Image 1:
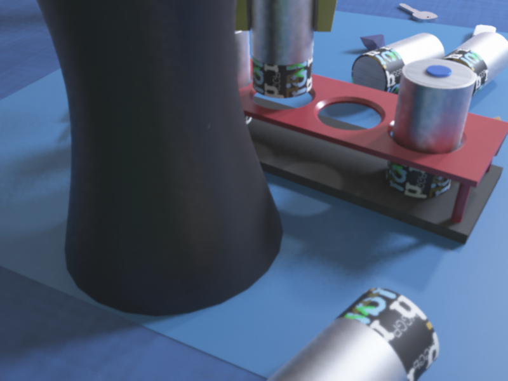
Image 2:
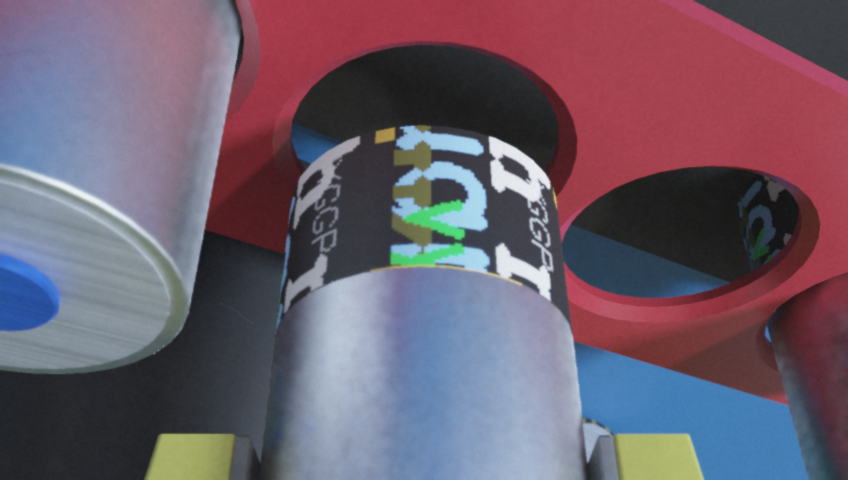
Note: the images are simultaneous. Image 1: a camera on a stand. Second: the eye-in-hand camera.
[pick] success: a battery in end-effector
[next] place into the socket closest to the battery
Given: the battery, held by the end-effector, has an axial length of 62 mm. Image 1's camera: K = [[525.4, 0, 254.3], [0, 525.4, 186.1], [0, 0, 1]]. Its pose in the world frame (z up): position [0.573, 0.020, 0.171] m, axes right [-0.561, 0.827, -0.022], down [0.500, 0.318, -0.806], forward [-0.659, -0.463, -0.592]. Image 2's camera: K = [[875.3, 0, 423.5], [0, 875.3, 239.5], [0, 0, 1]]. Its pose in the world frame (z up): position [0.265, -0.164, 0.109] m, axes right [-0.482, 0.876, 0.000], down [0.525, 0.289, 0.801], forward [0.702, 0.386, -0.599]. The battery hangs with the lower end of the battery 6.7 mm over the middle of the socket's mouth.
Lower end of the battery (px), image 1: x=281, y=85
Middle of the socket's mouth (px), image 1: x=282, y=93
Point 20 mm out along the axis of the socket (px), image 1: x=282, y=60
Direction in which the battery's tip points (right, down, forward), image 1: [0.02, 0.81, 0.59]
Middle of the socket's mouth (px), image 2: x=424, y=158
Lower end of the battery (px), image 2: x=423, y=216
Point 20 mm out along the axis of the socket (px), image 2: x=425, y=290
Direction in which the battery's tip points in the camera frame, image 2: [0.00, -0.80, 0.60]
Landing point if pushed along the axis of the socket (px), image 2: x=423, y=175
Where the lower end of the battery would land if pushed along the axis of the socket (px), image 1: x=281, y=96
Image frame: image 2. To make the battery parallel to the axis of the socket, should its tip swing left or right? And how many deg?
0°
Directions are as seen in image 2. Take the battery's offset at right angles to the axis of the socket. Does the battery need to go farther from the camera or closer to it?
Closer to the camera, by 3 mm.
